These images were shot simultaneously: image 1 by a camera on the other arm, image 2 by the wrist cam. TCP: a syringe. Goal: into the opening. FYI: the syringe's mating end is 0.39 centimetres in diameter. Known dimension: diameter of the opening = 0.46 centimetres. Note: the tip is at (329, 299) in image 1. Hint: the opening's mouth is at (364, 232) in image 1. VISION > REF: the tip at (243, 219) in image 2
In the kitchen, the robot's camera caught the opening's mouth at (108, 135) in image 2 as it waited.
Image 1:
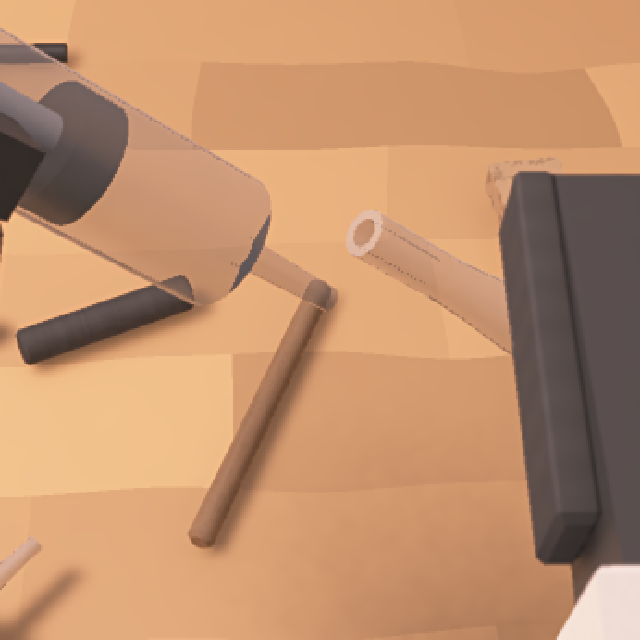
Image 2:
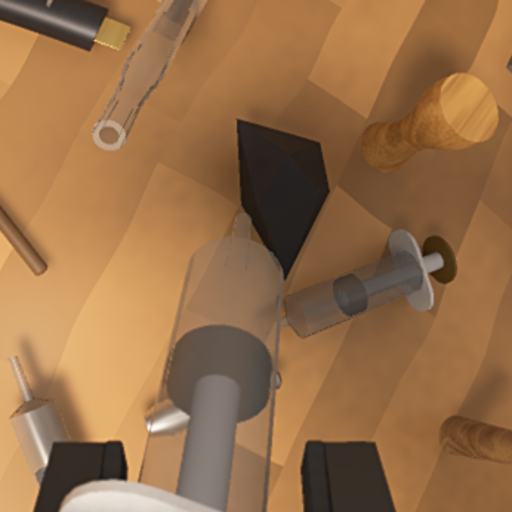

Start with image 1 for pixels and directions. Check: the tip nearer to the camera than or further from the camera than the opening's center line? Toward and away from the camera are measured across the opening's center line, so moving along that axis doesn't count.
Nearer
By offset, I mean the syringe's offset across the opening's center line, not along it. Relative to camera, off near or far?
Near
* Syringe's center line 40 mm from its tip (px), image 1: (85, 164)
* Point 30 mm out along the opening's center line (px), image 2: (72, 206)
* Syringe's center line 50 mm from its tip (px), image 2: (214, 411)
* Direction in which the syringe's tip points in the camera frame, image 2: [0.10, -0.74, 0.66]
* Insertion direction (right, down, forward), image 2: [0.09, -0.75, 0.65]
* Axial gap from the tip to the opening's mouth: 0.024 m
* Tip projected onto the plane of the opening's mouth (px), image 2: (251, 162)
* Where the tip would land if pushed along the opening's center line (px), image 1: (450, 363)
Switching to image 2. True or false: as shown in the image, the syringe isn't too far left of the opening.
True
